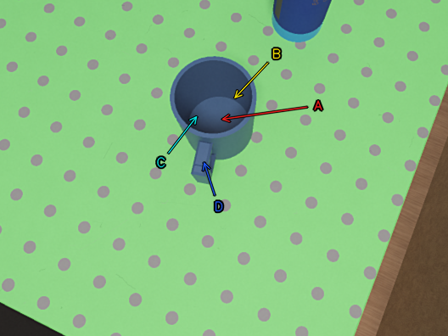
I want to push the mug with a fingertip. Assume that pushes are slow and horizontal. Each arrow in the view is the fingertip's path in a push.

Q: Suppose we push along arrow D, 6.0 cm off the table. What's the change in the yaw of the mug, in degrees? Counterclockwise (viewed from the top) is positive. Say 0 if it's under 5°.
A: -8
